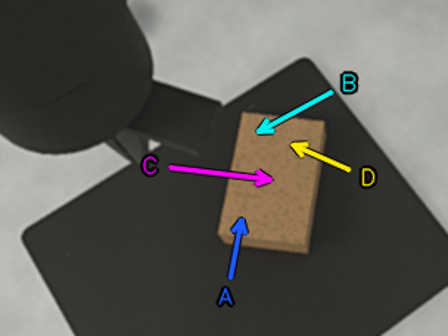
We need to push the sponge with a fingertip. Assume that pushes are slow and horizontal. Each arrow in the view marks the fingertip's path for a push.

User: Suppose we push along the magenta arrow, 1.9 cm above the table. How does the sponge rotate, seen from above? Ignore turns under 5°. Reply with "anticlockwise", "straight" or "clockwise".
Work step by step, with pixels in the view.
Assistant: The push goes from (170, 167) to (269, 179).
In the view, it goes mostly right.
The center of mass is at (274, 182).
The push's line passes through the center of mass.
Pushing right, through the center of mass, slides it with almost no turn.
Answer: straight
